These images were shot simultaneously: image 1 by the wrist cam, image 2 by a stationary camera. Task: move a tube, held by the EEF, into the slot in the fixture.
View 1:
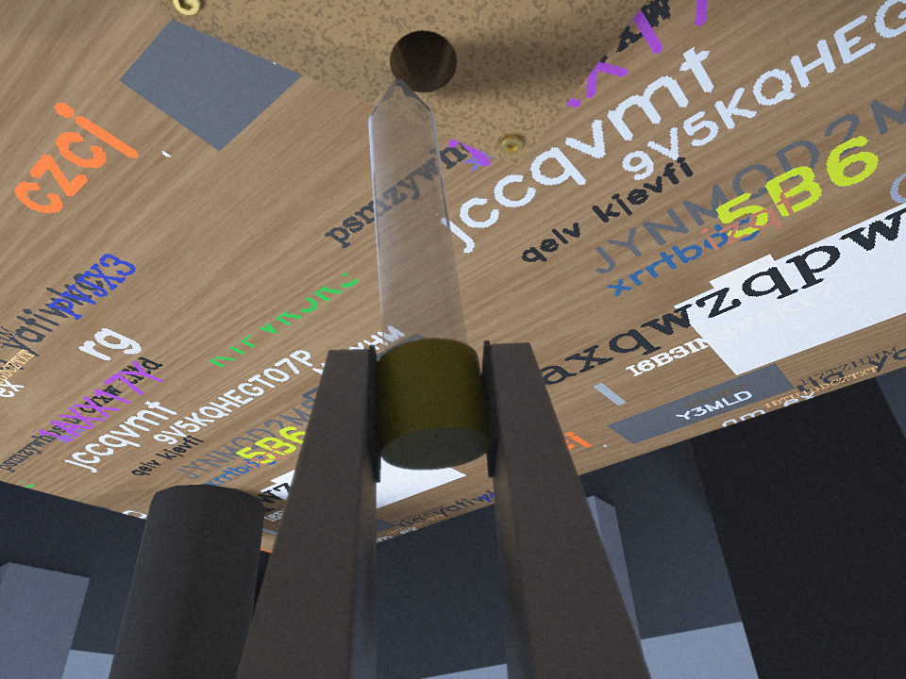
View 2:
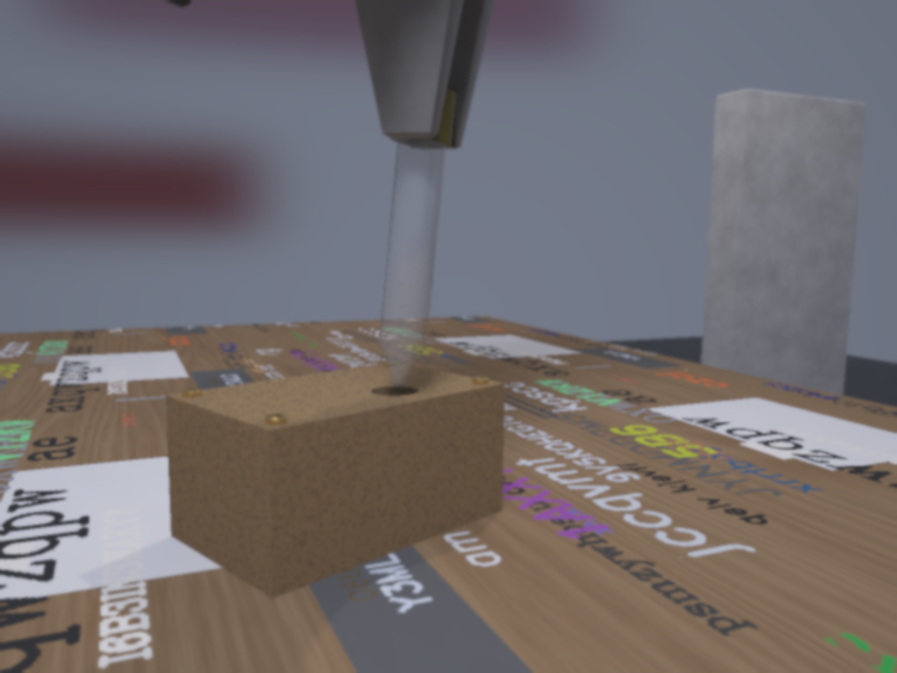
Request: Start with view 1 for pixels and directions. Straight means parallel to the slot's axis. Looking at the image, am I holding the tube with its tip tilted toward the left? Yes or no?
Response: Yes
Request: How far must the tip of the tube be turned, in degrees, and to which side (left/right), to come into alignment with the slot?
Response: 4 degrees, right
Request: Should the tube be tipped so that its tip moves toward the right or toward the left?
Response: Its tip should move toward the right.
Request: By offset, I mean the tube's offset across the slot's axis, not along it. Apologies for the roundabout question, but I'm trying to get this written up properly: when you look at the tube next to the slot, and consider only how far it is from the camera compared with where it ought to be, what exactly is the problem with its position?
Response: It's too far from the camera
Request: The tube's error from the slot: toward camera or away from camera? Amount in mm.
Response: Away from camera, 3.5 mm.
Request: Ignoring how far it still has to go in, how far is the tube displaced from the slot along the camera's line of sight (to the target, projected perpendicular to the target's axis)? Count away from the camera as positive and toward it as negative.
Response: +3.5 mm
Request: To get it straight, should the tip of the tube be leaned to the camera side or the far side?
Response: Lean it 4° to the far side.
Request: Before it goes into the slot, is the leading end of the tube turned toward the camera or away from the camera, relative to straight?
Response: toward
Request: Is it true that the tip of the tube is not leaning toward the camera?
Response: No
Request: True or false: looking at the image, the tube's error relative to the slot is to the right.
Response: False
